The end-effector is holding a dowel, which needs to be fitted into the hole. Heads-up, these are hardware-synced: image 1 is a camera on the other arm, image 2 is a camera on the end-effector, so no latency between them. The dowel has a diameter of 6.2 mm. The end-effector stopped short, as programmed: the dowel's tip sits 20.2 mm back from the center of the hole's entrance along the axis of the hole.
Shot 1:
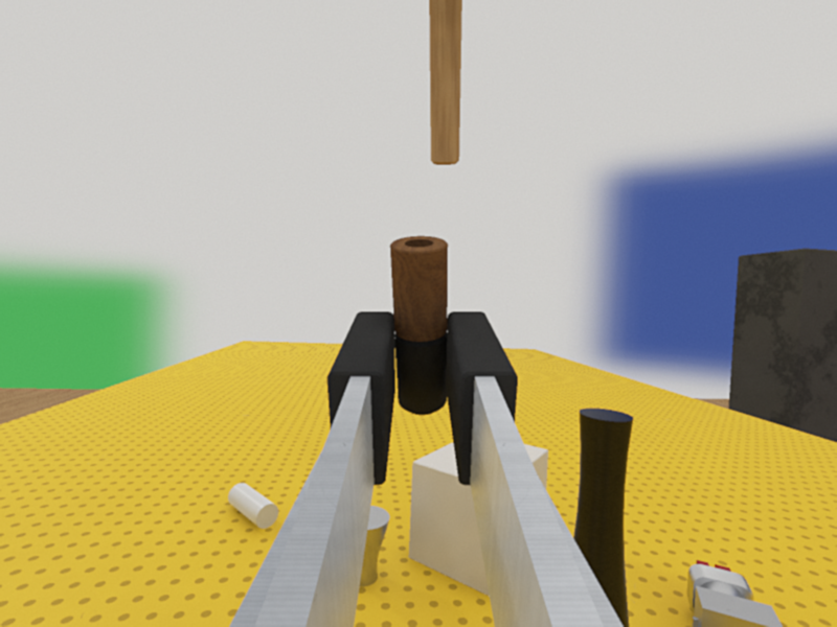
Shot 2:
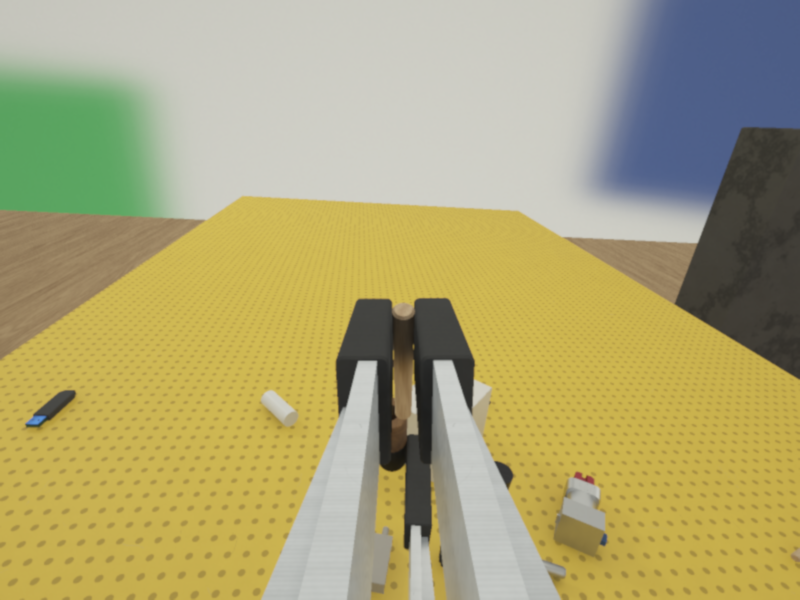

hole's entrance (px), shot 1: [418, 243]
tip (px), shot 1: [445, 163]
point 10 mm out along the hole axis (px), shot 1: [418, 203]
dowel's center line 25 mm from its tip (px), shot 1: [445, 24]
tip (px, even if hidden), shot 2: [403, 412]
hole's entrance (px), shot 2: [390, 412]
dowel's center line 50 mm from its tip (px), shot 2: [403, 328]
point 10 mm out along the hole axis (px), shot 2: [389, 401]
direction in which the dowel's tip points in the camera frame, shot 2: [0.01, 0.68, 0.73]
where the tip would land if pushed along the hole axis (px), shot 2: [403, 435]
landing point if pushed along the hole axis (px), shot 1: [444, 254]

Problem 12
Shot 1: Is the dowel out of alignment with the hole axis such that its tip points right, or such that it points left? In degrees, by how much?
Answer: 0.0°

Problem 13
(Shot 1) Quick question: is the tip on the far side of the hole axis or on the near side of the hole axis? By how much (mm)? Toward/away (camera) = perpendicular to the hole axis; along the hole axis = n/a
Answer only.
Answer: near side, 10.1 mm

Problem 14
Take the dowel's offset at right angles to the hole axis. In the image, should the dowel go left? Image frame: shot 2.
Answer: Yes

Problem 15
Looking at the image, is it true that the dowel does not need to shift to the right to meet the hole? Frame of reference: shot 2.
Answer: Yes

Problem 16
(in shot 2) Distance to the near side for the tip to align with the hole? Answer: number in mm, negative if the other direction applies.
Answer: -10.6

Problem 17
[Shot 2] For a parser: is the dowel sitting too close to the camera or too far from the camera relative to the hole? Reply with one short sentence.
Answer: It is too close to the camera.
